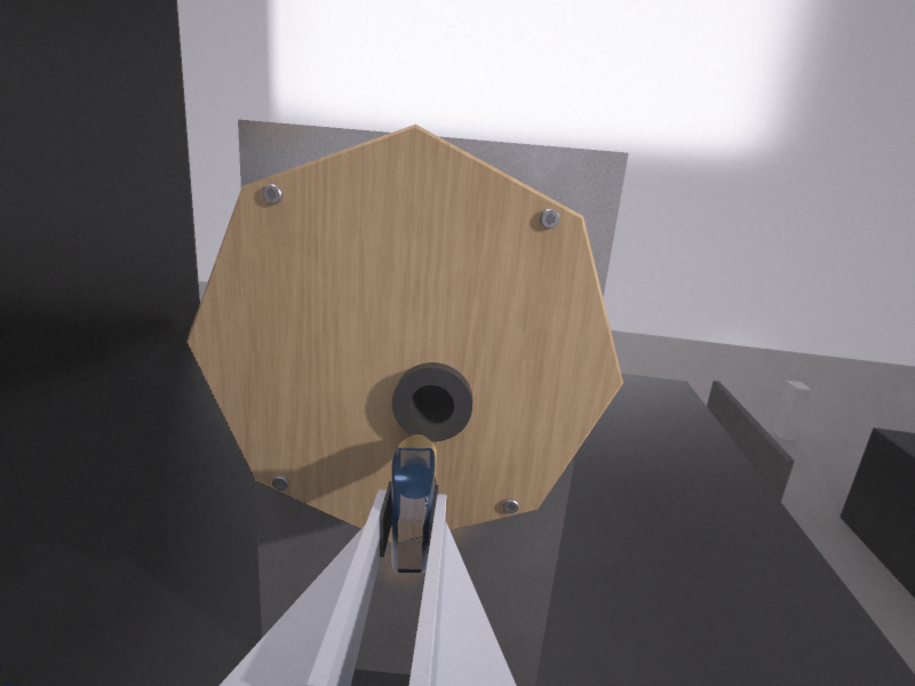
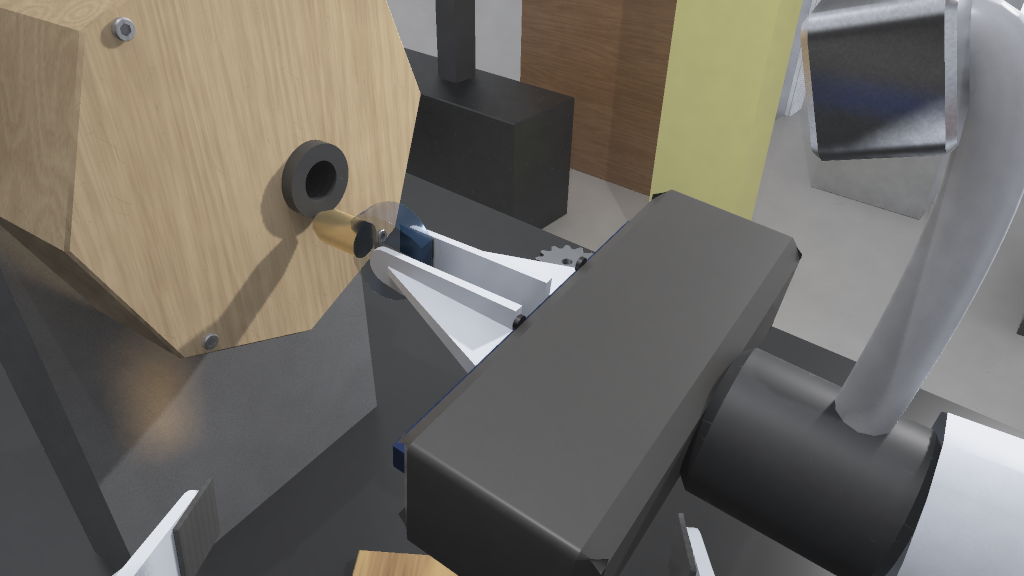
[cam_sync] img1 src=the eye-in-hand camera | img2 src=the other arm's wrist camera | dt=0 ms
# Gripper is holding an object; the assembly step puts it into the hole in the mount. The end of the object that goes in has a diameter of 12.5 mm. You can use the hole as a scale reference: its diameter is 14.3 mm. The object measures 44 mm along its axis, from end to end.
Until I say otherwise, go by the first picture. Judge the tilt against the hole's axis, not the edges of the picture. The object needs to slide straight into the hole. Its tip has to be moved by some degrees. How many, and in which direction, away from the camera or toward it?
4 degrees, away from the camera.

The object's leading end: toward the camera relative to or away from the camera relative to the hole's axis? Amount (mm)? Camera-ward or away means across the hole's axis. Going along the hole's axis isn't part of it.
14.4 mm away

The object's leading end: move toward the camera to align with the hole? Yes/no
yes

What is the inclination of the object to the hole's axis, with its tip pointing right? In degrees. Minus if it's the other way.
-6
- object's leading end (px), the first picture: (417, 444)
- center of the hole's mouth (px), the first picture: (432, 405)
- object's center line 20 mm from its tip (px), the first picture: (414, 483)
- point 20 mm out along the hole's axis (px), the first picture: (425, 435)
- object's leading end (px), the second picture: (319, 222)
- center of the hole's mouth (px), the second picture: (321, 181)
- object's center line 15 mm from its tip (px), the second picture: (354, 236)
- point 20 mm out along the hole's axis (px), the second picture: (365, 197)
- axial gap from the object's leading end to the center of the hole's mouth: 0.6 mm
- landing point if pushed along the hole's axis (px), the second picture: (318, 221)
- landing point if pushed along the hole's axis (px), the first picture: (417, 443)

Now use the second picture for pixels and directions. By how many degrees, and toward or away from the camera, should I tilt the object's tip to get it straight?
7 degrees, away from the camera.

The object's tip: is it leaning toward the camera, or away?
toward

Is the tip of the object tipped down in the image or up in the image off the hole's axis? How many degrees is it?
0°
